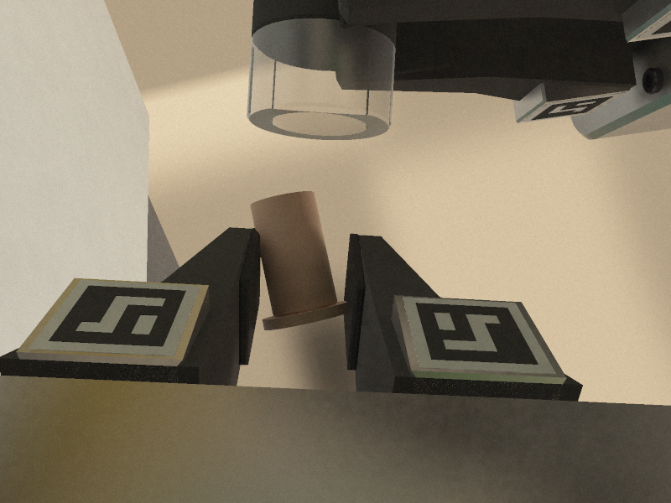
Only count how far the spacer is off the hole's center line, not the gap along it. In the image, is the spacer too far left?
Yes

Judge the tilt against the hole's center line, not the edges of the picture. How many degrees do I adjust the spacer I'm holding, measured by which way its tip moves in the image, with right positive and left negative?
15.2°

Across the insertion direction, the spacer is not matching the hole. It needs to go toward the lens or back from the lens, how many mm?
Toward the lens, 20.7 mm.

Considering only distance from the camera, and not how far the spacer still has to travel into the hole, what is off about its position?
It is too far from the camera

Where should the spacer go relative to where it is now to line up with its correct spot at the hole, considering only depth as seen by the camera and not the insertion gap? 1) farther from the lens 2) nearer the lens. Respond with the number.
2

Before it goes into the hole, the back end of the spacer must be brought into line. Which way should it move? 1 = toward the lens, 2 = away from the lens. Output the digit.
2

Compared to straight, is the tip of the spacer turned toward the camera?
No

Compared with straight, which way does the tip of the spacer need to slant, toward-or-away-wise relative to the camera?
Toward the camera
